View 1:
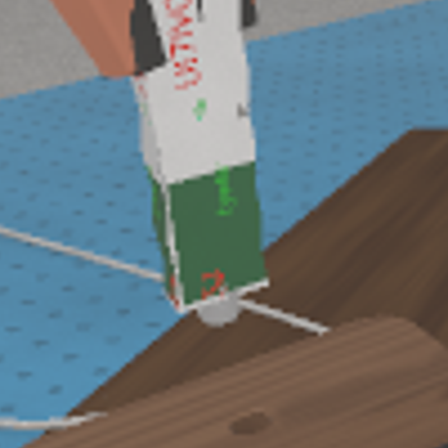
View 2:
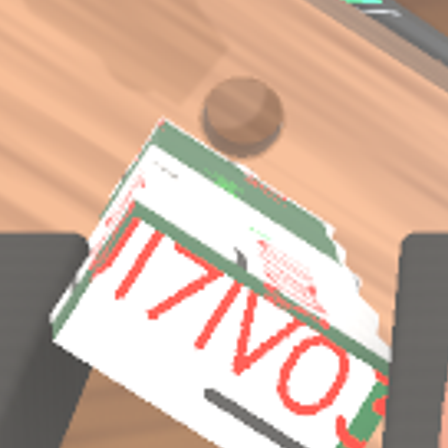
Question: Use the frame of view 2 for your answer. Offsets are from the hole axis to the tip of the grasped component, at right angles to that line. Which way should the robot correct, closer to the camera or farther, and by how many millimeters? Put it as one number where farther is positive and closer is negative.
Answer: -1 mm

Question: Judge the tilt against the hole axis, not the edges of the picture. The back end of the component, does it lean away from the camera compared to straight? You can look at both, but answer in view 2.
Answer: No

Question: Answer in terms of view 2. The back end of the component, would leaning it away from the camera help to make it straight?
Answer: Yes

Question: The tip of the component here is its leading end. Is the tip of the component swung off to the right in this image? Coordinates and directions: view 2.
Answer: No.

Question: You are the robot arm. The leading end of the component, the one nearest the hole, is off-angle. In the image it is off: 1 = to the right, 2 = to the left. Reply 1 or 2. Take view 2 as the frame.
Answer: 2
